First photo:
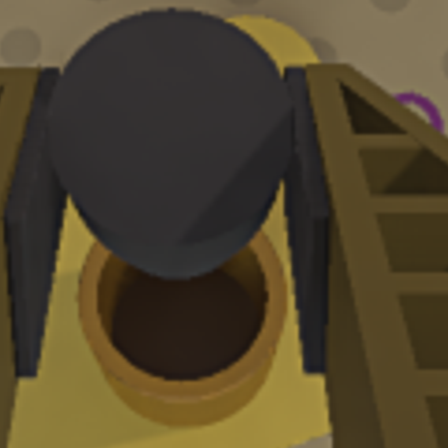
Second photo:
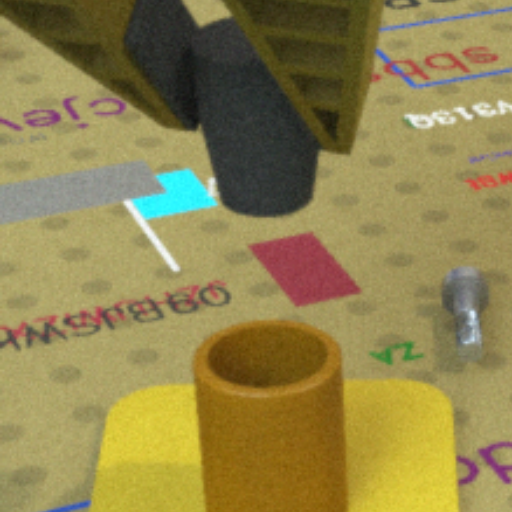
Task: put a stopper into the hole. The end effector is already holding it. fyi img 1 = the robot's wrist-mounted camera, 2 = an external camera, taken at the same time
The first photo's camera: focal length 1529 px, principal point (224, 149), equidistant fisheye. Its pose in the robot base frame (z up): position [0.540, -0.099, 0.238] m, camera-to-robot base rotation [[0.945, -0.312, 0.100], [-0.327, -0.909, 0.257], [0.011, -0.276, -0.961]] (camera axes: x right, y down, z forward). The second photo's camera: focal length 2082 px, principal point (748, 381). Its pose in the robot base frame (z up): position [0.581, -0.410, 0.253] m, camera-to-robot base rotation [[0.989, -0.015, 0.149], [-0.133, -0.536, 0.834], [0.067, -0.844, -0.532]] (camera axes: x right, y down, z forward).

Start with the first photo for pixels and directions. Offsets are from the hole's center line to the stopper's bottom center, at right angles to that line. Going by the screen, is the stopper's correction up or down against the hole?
The correction is down on the screen.
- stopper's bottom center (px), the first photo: (177, 204)
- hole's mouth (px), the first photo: (182, 296)
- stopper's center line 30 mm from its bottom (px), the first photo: (170, 127)
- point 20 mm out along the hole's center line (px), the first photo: (179, 265)
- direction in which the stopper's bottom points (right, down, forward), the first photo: [-0.01, 0.28, 0.96]
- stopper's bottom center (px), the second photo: (266, 196)
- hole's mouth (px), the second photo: (267, 355)
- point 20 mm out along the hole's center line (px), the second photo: (261, 264)
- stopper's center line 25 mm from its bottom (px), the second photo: (259, 71)
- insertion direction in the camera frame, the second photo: [-0.07, 0.84, 0.53]
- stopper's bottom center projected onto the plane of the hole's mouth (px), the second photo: (276, 343)
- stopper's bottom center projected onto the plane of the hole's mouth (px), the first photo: (181, 263)
